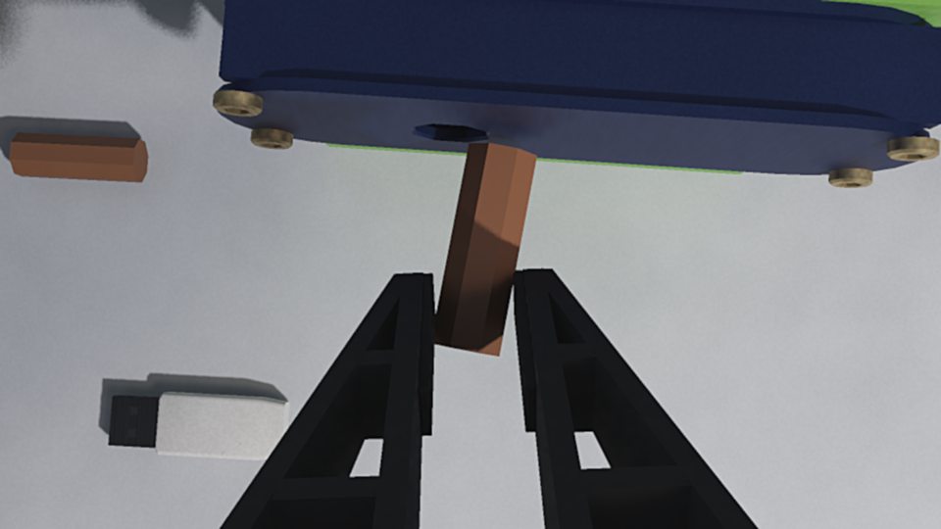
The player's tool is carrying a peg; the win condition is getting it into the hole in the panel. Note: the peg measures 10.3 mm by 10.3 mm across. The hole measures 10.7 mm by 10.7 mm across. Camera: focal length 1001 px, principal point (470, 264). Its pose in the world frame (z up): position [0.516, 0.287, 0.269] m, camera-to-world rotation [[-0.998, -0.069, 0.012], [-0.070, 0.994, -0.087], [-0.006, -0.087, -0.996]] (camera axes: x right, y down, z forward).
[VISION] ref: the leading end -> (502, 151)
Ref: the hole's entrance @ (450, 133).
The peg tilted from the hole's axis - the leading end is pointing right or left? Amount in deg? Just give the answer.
6.8° right
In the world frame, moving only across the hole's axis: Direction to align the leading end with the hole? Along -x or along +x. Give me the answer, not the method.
+x
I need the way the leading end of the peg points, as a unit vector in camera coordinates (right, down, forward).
[0.19, -0.98, 0.06]
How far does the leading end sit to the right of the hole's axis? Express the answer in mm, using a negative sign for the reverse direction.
8
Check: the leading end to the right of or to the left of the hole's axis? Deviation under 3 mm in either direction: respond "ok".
right
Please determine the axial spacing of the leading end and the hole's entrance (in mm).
2
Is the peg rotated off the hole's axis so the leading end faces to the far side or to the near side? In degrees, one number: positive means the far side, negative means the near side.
-1.4
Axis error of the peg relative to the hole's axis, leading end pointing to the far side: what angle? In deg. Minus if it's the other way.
-1.4
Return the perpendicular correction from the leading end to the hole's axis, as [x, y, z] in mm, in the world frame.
[8.0, 0.0, 1.0]
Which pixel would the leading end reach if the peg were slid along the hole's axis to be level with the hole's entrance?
(503, 138)
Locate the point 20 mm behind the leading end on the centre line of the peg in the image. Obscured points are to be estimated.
(477, 282)
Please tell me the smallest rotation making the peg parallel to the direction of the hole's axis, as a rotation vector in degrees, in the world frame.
[1, 0, 7]
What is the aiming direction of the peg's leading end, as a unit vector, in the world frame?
[-0.12, -0.99, 0.02]
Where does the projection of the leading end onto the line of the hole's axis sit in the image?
(449, 147)
